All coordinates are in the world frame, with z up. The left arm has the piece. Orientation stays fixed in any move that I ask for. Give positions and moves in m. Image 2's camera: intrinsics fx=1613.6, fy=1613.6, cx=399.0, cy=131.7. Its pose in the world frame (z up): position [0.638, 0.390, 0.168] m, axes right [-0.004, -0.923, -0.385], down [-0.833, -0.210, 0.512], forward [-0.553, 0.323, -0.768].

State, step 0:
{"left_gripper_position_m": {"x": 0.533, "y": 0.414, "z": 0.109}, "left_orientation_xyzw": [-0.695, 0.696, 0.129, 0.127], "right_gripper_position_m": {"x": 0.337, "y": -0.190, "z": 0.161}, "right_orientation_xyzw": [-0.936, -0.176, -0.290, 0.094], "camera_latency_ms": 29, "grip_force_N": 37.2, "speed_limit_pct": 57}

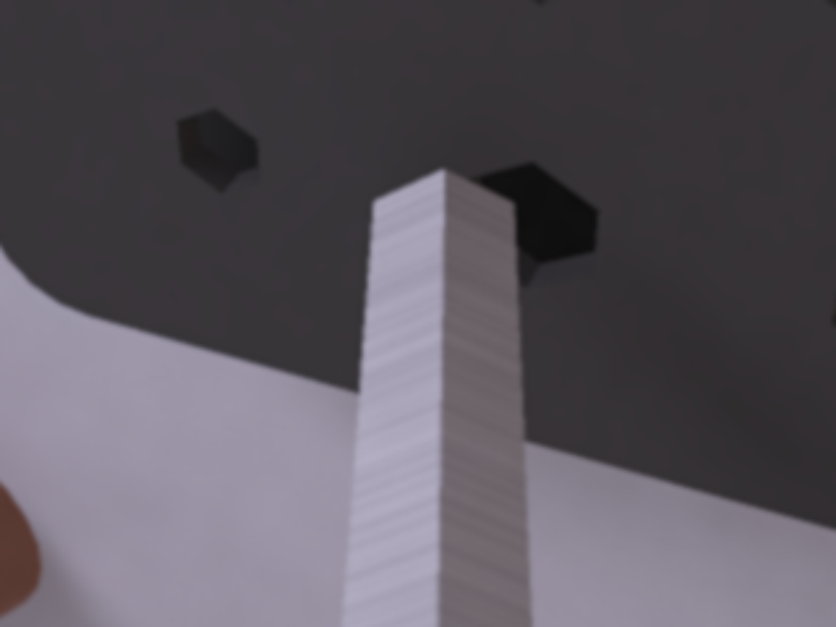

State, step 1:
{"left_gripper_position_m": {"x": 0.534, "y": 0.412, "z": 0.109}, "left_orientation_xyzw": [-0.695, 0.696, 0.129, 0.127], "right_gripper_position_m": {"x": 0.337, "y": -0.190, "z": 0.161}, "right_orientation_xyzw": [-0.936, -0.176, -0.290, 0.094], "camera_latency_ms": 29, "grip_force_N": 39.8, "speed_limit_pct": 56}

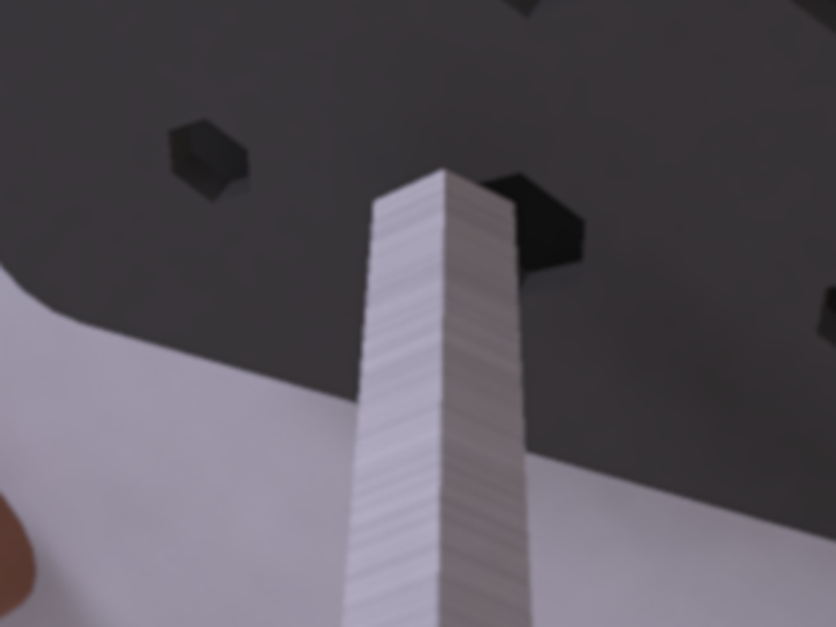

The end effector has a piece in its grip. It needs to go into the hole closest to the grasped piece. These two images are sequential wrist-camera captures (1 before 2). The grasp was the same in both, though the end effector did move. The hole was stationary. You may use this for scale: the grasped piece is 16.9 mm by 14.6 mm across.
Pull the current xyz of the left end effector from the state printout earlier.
{"x": 0.534, "y": 0.412, "z": 0.109}

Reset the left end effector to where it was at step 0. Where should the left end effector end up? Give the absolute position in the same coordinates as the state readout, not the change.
{"x": 0.533, "y": 0.414, "z": 0.109}

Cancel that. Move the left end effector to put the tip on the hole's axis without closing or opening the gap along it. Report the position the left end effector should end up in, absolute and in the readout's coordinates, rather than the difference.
{"x": 0.527, "y": 0.407, "z": 0.109}

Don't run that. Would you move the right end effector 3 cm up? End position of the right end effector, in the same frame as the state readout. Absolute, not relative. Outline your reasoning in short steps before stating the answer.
Now at {"x": 0.337, "y": -0.190, "z": 0.161}
Move by {"x": 0.000, "y": 0.000, "z": 0.030}
x: 0.337 + 0.000 = 0.337
y: -0.190 + 0.000 = -0.190
z: 0.161 + 0.030 = 0.191
Final answer: {"x": 0.337, "y": -0.190, "z": 0.191}
